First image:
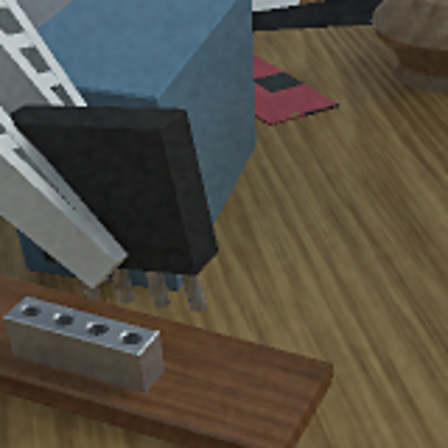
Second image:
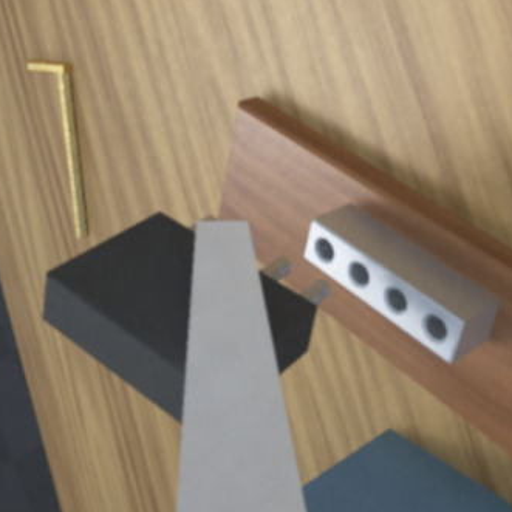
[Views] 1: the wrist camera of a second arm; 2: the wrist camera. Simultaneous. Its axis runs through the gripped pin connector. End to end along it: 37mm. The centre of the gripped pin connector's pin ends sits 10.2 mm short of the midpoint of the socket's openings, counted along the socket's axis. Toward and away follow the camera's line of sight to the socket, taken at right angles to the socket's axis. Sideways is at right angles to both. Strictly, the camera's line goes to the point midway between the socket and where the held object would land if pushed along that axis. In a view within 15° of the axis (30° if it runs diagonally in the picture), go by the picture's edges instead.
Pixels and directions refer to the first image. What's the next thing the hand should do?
Tilt the gripped pin connector's tail end 7° right and 6° toward the camera, pivoting on its leading end. Shift the gripped pin connector 0.013 m left and 0.010 m away from the camera. Then push it straight in.
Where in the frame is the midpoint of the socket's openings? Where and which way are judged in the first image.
(80, 323)
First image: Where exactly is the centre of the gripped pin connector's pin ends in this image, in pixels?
(145, 301)
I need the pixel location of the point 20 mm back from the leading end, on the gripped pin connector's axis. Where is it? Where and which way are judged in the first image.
(116, 207)
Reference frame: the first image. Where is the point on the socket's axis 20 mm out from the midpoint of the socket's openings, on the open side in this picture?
(62, 240)
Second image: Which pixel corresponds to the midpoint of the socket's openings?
(376, 287)
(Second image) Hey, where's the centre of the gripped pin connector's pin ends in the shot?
(265, 254)
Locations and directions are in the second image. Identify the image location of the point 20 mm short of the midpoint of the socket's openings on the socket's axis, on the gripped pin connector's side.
(295, 328)
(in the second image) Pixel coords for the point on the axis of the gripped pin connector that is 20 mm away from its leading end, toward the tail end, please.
(192, 303)
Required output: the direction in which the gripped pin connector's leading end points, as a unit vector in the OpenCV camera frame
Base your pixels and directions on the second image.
[0.64, -0.22, 0.74]
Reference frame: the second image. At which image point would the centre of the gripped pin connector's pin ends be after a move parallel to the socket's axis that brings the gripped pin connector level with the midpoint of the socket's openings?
(305, 237)
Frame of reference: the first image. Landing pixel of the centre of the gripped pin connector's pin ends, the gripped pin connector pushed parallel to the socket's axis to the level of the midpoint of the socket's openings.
(151, 342)
